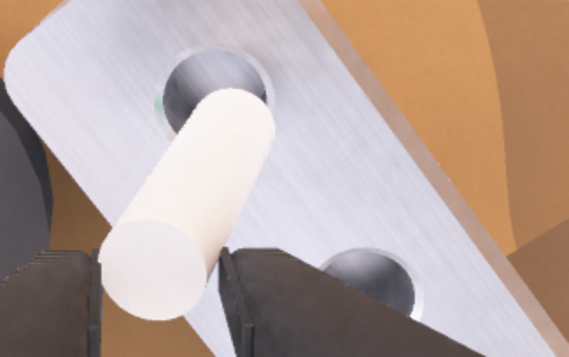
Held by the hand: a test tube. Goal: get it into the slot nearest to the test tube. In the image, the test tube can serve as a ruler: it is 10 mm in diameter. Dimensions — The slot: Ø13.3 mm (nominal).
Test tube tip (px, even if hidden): (234, 126)
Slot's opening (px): (214, 103)
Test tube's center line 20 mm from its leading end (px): (199, 187)
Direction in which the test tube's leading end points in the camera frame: [0.28, -0.40, 0.87]
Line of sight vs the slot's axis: 14 deg

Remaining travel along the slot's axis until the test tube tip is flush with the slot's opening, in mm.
Can't tell exactly from nearly end-on: about 7 to 24 mm. A look from the side would help.
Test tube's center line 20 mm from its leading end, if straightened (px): (225, 177)
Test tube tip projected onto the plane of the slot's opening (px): (238, 105)
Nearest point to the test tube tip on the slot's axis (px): (208, 124)

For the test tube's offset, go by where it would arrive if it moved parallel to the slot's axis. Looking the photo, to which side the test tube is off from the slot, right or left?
Right

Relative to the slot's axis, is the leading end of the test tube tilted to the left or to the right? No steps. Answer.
Right

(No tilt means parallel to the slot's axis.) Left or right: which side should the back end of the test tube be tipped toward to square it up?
Right

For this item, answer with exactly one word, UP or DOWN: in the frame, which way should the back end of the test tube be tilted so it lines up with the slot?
UP
